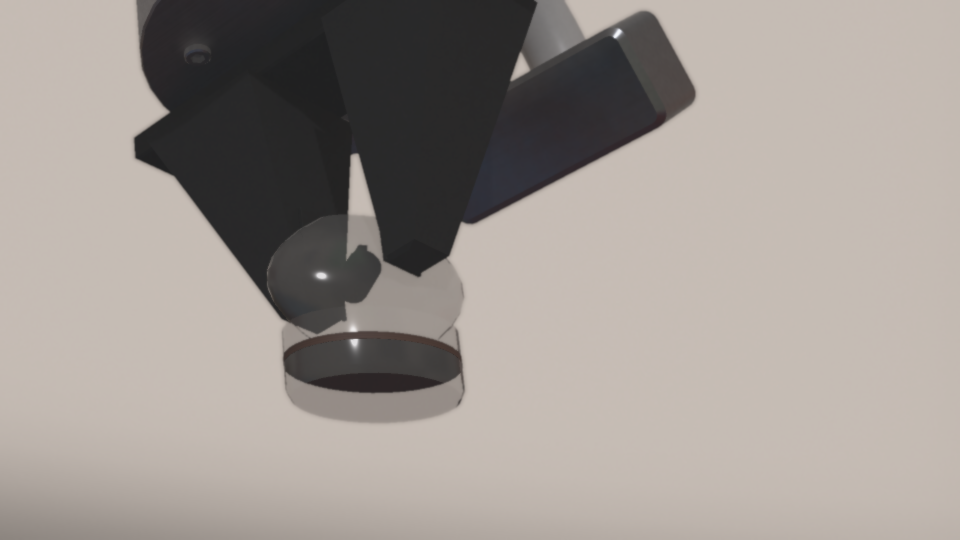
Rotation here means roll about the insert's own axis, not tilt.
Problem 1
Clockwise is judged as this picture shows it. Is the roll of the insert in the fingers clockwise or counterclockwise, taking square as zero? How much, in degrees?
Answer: Counterclockwise, 29 degrees

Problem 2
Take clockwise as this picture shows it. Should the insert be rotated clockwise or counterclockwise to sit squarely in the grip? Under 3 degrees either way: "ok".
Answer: Clockwise

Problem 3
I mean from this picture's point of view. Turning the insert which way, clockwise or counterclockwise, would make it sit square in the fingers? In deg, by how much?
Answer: Clockwise, 29 degrees
